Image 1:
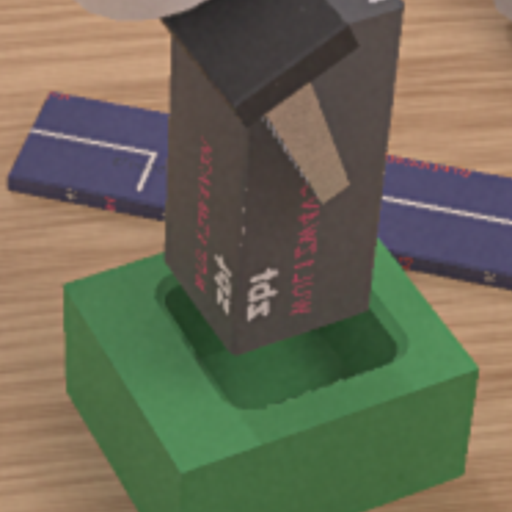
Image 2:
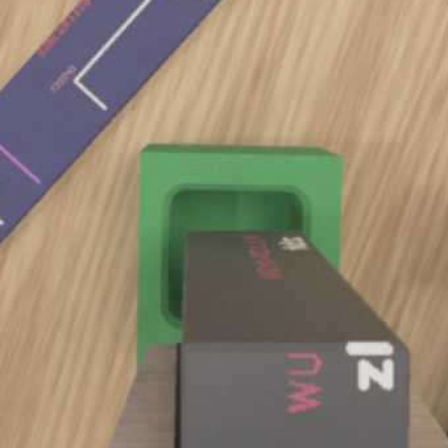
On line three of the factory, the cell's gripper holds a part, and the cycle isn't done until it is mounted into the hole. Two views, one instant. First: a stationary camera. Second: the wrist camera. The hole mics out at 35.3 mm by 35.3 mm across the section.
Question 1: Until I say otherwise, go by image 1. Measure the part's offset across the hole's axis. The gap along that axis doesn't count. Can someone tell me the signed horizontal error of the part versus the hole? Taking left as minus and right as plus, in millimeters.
-3.2 mm
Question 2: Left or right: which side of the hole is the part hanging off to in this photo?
left
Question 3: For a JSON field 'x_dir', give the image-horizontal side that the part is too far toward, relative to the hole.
left
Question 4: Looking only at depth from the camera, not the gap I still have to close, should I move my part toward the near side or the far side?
Toward the far side.
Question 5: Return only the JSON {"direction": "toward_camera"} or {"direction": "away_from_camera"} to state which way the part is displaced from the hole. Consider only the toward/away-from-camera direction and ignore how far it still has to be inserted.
{"direction": "toward_camera"}
